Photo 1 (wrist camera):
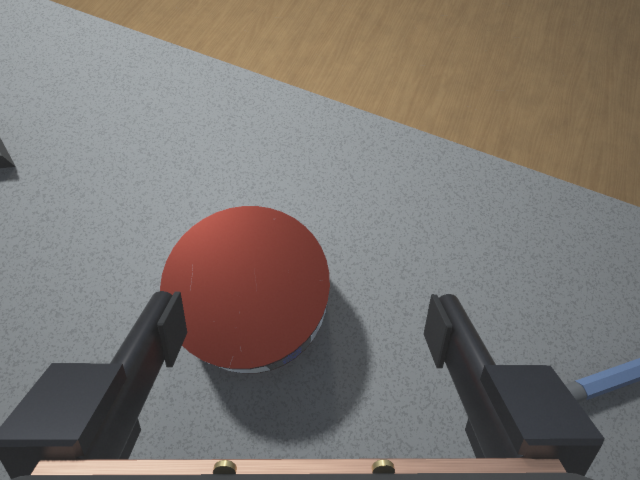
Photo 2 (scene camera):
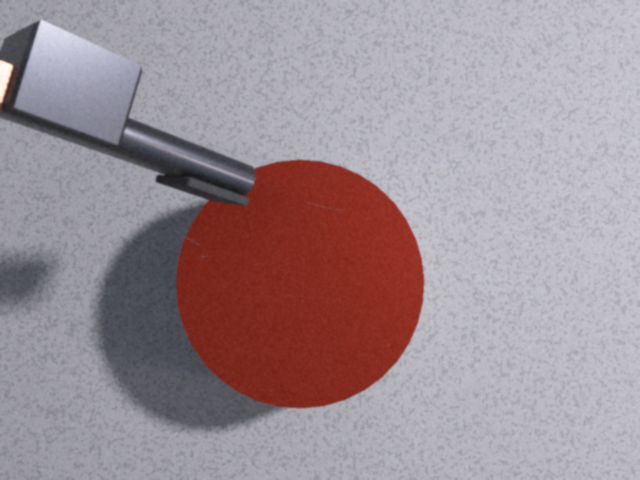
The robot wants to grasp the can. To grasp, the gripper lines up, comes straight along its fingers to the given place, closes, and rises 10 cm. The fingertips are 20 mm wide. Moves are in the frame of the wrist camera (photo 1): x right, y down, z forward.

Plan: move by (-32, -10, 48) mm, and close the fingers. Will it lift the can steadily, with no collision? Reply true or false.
true

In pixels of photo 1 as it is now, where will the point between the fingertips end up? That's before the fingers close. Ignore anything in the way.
(247, 277)

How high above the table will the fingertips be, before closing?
31 mm
